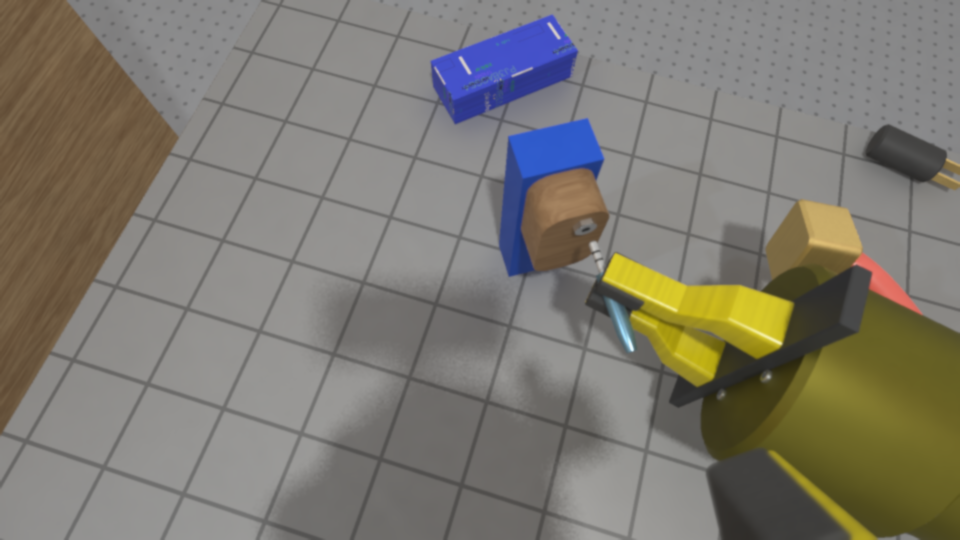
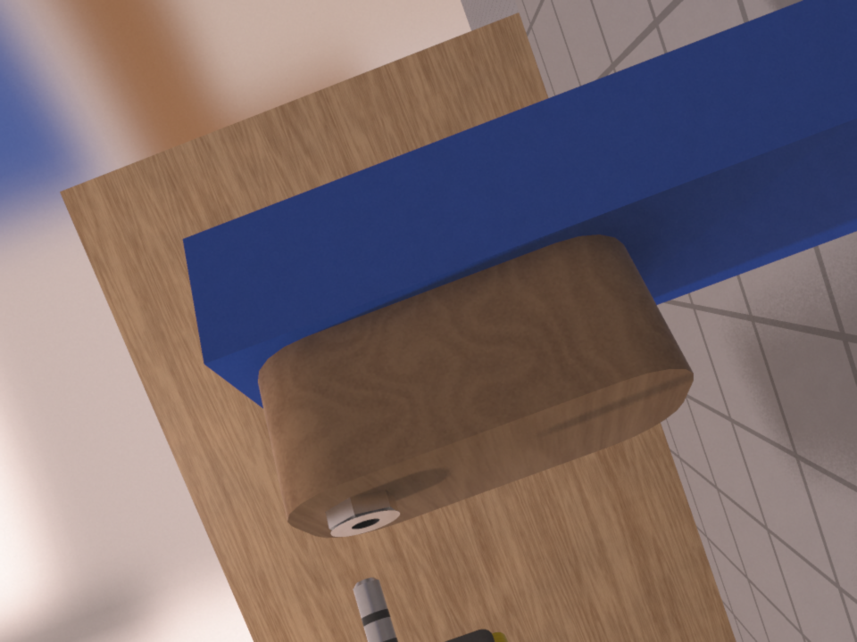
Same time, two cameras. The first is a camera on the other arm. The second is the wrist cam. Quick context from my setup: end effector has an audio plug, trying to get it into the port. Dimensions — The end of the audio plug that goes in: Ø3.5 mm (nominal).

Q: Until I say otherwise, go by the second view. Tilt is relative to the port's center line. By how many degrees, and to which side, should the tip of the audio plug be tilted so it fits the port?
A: 2° to the right
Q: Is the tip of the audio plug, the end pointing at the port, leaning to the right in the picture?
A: No
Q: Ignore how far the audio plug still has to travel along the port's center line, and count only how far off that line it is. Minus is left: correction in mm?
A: 2 mm
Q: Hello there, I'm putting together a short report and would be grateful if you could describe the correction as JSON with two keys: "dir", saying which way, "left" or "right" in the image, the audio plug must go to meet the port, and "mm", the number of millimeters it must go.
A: {"dir": "right", "mm": 2}
